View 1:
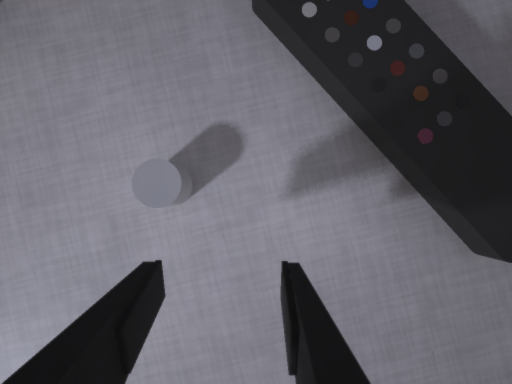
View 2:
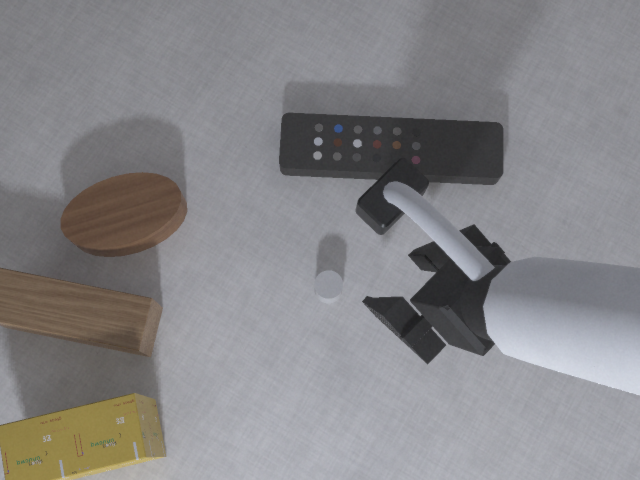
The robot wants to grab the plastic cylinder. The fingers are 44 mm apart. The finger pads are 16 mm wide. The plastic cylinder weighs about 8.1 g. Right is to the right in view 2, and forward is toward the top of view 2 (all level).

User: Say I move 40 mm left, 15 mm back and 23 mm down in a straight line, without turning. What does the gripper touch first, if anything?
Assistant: Nothing
